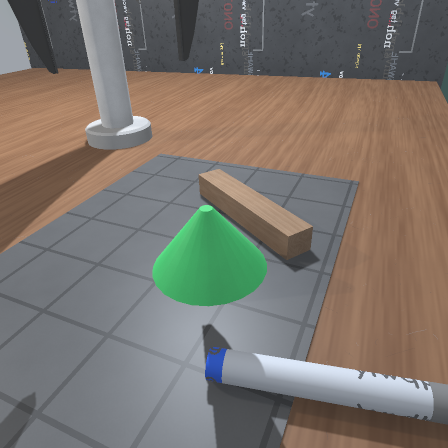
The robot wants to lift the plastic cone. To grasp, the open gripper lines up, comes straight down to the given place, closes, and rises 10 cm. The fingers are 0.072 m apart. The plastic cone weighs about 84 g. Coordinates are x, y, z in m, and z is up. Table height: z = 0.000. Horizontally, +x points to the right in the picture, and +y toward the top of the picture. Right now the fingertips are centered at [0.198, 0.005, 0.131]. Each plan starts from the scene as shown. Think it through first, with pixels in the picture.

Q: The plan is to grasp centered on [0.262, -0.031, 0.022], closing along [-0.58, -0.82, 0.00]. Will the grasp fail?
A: Open fingertips: [202, 280] and [263, 226]
Their height above the table: 0.022 m
Way in: clear.
The fingers overlap it by 0.005 m from their tips.
They meet a corner or a slope.
That's too steep for friction to hold.
Answer: Yes.

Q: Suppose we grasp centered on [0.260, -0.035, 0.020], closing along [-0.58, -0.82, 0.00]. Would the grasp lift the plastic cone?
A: Open fingertips: [198, 288] and [260, 231]
Their height above the table: 0.020 m
Way in: clear.
The fingers overlap it by 0.006 m from their tips.
They meet a corner or a slope.
That's too steep for friction to hold.
Answer: No.
